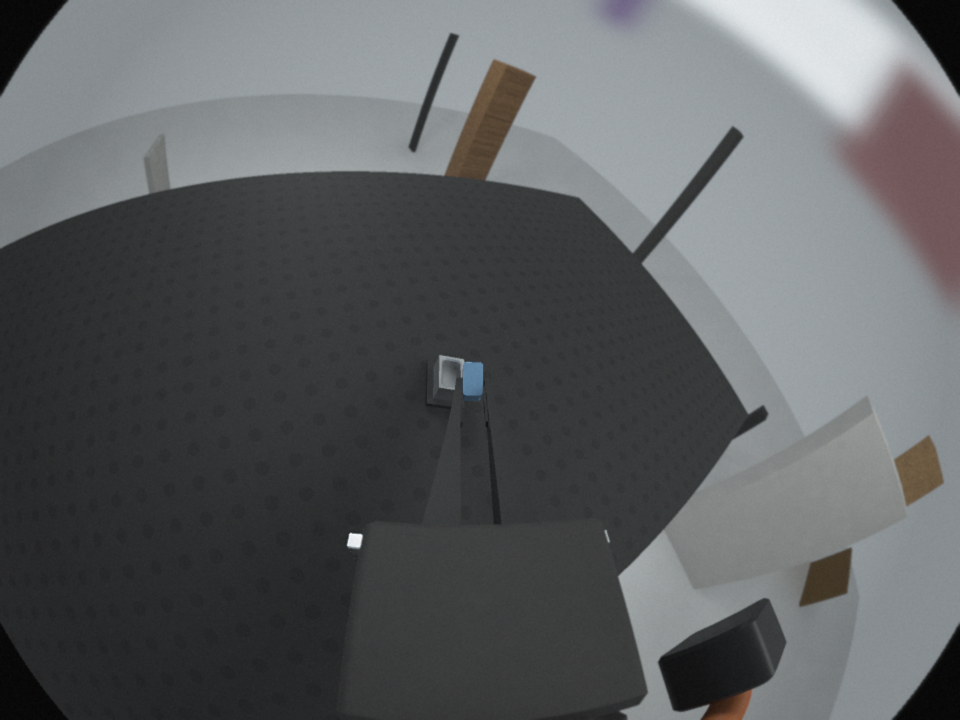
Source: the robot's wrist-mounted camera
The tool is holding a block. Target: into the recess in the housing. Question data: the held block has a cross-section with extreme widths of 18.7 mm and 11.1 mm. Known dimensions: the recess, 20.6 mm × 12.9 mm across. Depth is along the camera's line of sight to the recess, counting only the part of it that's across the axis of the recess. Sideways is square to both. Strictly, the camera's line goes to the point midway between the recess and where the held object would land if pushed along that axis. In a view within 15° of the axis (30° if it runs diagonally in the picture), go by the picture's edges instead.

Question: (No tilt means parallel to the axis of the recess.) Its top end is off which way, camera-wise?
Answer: Toward the camera.

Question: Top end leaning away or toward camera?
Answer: toward

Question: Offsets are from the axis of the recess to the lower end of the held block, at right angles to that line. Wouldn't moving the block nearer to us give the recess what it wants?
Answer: No

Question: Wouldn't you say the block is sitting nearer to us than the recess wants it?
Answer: Yes

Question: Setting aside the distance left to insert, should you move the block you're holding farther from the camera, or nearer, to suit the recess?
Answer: Farther

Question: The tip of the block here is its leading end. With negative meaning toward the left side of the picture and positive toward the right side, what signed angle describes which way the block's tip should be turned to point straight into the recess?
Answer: -6°

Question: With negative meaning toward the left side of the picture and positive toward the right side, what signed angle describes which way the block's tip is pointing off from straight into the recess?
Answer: +6°

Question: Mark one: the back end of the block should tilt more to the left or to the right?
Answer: right

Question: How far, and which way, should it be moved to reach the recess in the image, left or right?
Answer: 14.6 mm left

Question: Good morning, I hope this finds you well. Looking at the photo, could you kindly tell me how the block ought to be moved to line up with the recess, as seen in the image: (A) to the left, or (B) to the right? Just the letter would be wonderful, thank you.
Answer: A

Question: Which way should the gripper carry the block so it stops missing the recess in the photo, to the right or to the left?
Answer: It should carry it to the left.
